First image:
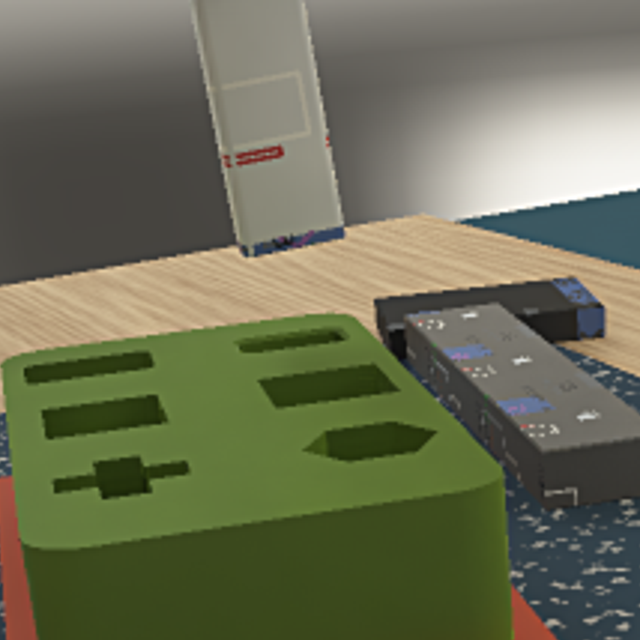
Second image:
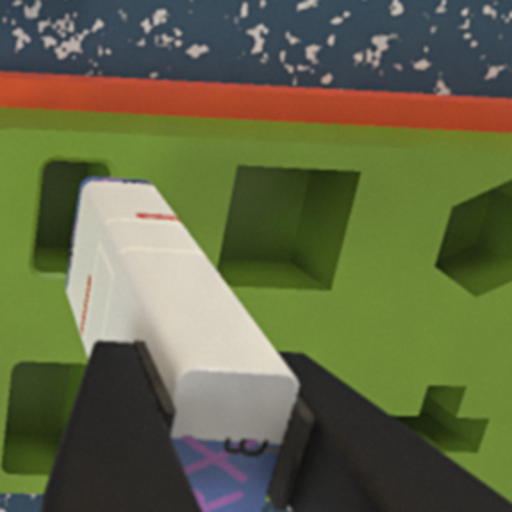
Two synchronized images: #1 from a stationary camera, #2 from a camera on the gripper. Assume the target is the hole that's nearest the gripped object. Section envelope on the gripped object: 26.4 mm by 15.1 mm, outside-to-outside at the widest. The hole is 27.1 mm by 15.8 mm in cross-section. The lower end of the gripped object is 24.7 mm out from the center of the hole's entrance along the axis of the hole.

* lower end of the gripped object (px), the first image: (292, 245)
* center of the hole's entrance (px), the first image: (291, 340)
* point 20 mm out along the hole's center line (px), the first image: (283, 263)
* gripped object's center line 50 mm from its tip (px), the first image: (253, 40)
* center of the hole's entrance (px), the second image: (71, 220)
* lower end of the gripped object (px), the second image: (108, 239)
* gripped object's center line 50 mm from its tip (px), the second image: (162, 348)
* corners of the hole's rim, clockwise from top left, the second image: (45, 160), (113, 164), (97, 276), (32, 273)
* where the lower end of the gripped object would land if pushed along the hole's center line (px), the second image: (83, 210)
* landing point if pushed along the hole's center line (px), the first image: (302, 340)
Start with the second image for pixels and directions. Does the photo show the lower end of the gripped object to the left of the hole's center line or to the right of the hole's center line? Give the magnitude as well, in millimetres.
right, 2.6 mm
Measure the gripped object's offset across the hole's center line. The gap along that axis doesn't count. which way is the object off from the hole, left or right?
right
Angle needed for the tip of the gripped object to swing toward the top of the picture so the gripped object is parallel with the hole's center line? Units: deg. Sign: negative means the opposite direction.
-4
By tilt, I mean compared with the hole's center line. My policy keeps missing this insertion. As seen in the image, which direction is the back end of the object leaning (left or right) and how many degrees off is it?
Left, 3 degrees
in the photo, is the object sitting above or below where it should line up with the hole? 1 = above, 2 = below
1
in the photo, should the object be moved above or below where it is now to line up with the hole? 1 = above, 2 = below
2
